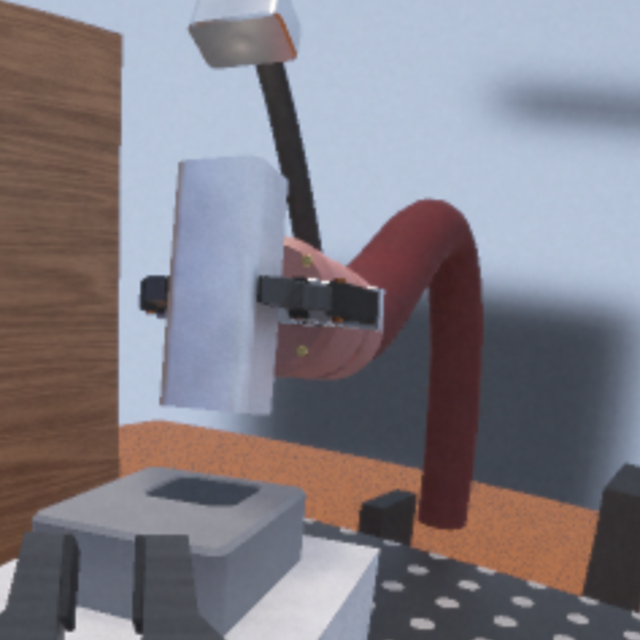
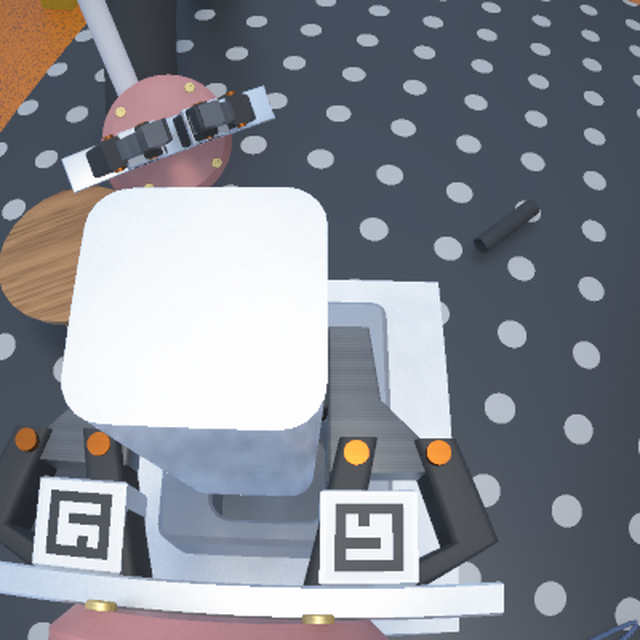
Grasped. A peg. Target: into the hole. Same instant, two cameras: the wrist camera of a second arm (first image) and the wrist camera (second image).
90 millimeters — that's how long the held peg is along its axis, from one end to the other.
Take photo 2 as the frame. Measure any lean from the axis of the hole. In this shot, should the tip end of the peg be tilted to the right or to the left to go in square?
It should be tilted to the left.
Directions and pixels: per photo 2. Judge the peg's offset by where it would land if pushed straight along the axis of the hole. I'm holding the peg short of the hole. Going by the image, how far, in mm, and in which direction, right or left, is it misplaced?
4 mm, left
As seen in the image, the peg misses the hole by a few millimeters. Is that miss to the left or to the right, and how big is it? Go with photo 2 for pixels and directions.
To the left, 4 mm
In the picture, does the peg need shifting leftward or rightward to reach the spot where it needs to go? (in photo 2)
It needs shifting rightward.
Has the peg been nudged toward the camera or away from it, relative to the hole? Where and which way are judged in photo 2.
Away from it
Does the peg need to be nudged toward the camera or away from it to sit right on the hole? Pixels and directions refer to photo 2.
Toward it
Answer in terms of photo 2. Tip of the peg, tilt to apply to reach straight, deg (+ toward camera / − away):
8°
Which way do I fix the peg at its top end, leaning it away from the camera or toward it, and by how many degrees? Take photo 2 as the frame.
Away from the camera, 8°
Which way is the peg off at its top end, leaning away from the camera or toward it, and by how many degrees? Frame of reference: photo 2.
Toward the camera, 8°
